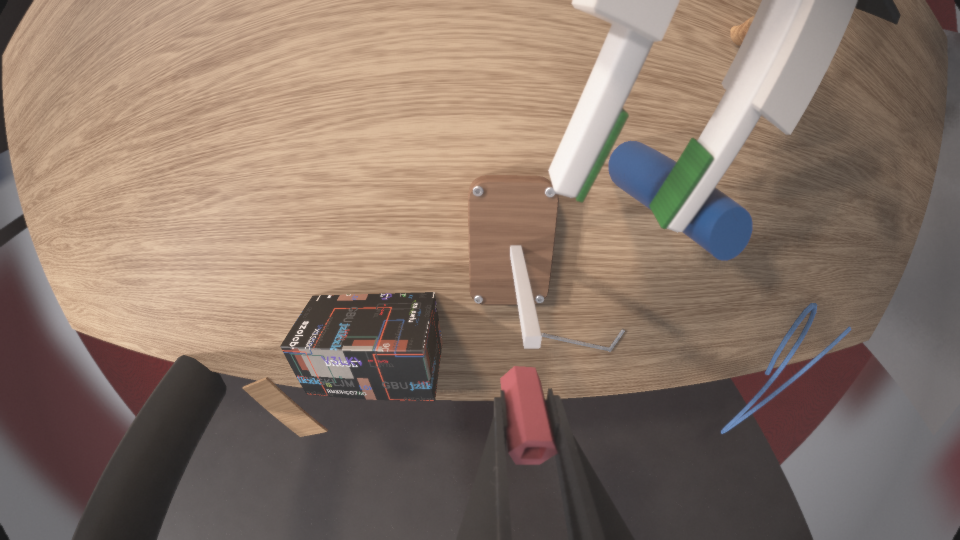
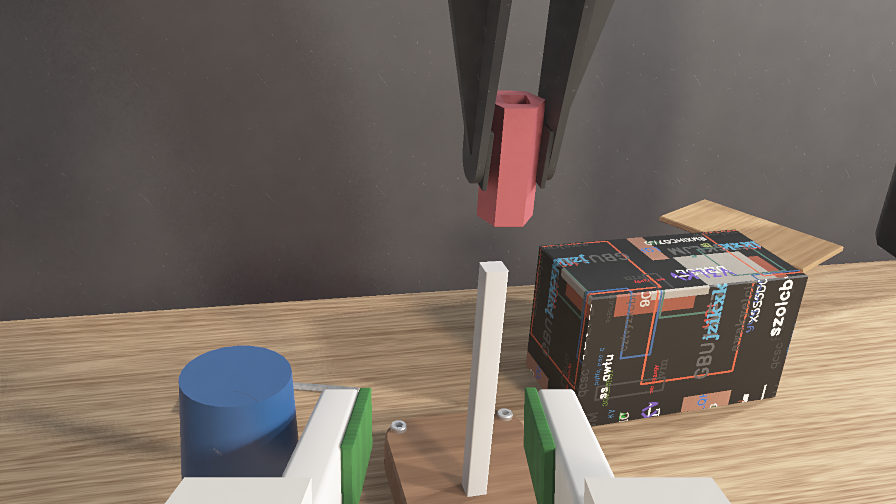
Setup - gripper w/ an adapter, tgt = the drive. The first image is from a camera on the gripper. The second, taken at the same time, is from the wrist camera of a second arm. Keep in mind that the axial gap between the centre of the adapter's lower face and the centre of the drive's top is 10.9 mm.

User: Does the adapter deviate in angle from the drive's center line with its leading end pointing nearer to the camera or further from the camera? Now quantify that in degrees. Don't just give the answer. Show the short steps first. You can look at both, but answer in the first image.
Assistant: If it were straight, the adapter would be seen about 49° from end-on
It's seen about 45° from end-on
Its rear end leans 49 - 45 = 4° nearer to the camera, so its leading end points further from the camera
=> further, 4 degrees
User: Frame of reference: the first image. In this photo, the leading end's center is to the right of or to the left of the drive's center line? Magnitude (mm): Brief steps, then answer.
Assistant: Leading end at (520, 379), drive at (532, 342)
Gap along the axis ≈ 10.9 mm
Pushed straight on, it lands at (518, 358)
Its miss has a component of 16.7 px to the left
Scale that way ≈ 2.58 px/mm
Offset = 16.7 / 2.58 = 6.5 mm
=> left, 6.5 mm
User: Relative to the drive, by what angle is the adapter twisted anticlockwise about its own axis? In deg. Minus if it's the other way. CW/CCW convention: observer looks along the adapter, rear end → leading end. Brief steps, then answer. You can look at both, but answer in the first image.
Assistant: Across its leading end, its midline runs from (501, 378) to (539, 380)
Matched to the drive, that would run from (501, 380) to (539, 378)
So it's rolled about 9° clockwise
=> -9
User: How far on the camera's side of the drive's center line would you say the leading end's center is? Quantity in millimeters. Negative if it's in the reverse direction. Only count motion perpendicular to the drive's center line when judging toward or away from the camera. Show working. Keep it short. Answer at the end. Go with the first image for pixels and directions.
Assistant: The first image: leading end at (520, 379), drive at (532, 342)
The second image: leading end at (504, 215), drive at (493, 266)
Let g be the gap along the axis, d the offset away from the first image's camera, and s the offset to the right in the first image
s ≈ -6.5 mm
In the first image it looks 12.9 mm out along the axis: 0.69 g + 0.72 d + 0.03 s = 12.9
In the second image it looks 14.1 mm out along the axis: 0.9 g + 0.37 d - 0.22 s = 14.1
Solving: g = 10.9 mm, d = 7.7 mm
=> -7.7
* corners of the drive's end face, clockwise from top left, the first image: (525, 336), (541, 336), (540, 348), (523, 348)
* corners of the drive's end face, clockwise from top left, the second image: (479, 262), (501, 260), (508, 271), (486, 272)
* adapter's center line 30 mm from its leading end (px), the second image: (514, 111)
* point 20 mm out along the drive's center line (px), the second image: (500, 197)
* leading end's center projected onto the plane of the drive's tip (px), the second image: (501, 252)
